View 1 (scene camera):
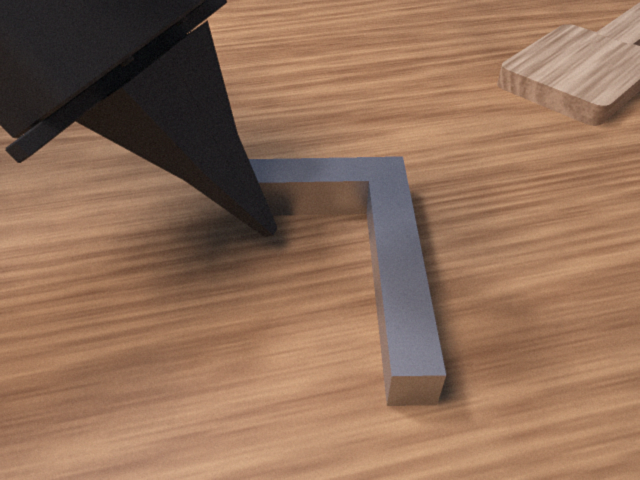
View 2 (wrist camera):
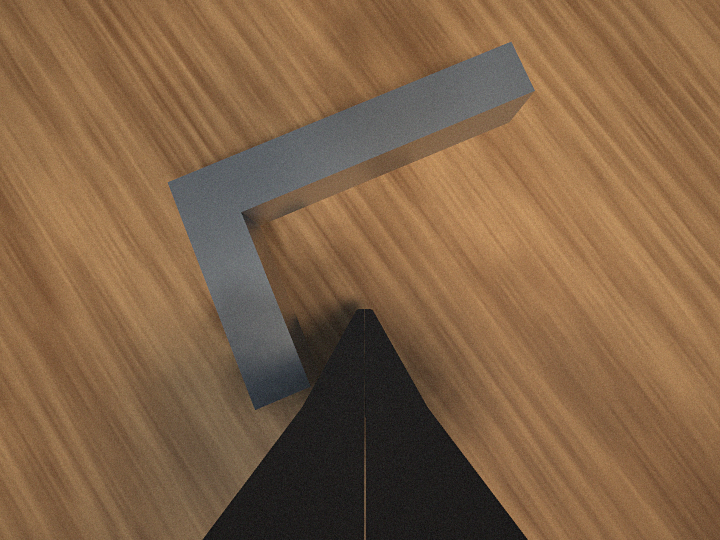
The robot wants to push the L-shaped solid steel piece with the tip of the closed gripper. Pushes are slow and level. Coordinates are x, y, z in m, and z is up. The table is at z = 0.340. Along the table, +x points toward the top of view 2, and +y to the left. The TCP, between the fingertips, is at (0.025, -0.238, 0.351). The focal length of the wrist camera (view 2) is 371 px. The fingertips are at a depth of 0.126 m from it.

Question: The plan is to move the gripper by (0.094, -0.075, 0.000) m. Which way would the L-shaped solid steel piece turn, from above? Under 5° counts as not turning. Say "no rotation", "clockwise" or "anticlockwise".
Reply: no rotation

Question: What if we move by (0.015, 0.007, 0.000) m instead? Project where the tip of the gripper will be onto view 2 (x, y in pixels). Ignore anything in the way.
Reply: (343, 271)

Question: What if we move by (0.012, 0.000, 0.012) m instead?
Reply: (364, 276)

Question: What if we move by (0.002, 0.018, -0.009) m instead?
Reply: (314, 308)

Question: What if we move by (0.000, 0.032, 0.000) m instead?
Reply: (269, 314)
